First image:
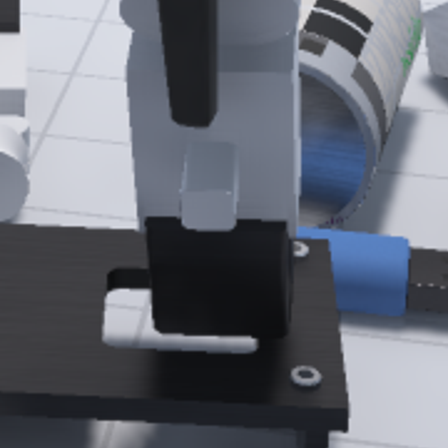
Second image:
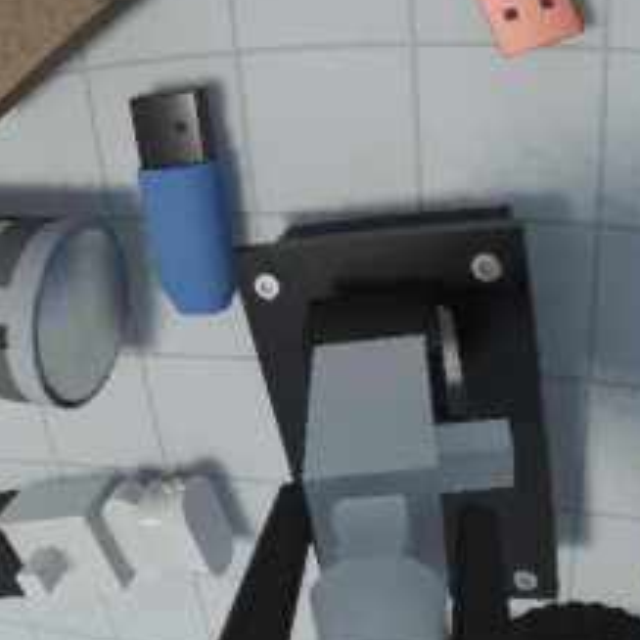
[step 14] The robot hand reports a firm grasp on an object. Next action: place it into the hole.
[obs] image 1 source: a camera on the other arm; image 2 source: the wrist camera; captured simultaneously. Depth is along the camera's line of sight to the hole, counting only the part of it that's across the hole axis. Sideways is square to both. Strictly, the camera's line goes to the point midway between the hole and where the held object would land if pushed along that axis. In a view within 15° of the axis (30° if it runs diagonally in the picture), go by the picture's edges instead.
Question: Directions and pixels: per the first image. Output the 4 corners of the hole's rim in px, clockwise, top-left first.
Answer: (108, 266), (254, 273), (258, 354), (100, 346)
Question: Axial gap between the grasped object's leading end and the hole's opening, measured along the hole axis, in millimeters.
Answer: 2.9 mm
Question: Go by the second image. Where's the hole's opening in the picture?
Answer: (393, 371)
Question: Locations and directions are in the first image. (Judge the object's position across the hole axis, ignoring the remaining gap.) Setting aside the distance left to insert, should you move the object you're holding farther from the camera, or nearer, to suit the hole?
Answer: Nearer
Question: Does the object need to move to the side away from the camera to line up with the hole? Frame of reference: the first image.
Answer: No
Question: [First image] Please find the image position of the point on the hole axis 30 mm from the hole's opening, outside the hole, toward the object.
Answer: (191, 113)
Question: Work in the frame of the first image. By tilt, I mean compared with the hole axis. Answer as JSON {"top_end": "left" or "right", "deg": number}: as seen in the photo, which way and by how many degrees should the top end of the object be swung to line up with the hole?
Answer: {"top_end": "right", "deg": 5}
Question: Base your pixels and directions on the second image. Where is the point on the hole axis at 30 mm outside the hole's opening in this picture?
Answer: (339, 482)
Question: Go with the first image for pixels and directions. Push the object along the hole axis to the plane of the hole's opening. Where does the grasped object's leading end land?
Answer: (224, 308)
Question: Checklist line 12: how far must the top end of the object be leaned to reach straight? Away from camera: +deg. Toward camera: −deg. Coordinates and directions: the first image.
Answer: 14°
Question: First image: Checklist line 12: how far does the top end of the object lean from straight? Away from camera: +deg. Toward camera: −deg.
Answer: -14°
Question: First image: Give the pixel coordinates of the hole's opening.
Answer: (180, 308)
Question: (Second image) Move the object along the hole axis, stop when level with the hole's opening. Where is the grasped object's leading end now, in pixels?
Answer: (381, 335)
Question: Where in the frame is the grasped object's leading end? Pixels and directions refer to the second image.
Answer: (376, 344)
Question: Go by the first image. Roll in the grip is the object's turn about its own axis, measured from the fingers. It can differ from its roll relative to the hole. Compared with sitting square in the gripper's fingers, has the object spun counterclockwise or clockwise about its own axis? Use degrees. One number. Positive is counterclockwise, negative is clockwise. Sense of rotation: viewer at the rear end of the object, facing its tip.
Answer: 12
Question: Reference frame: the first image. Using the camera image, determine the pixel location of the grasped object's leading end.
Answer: (225, 290)
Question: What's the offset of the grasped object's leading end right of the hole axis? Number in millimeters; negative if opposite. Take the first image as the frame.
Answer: 6.2
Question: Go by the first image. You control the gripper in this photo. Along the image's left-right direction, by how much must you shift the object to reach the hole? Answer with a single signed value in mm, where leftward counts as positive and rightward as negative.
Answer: +6.2 mm
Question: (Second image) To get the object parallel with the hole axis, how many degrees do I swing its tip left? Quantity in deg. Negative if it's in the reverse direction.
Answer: -14
